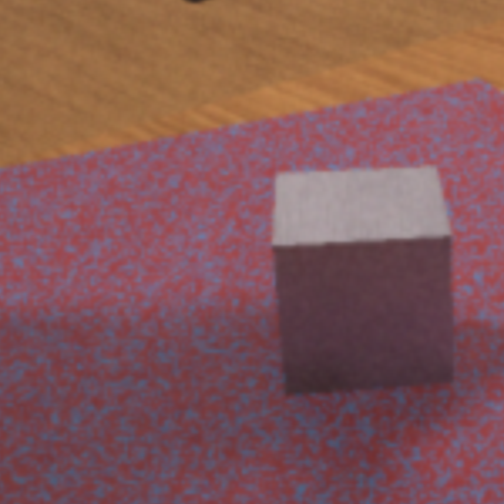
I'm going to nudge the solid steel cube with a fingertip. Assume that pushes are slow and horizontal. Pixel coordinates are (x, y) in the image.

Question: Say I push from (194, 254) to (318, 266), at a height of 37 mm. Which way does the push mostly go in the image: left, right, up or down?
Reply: right

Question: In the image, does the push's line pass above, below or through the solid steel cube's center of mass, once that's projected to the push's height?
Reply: Below it

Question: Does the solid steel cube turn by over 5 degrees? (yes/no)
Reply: yes
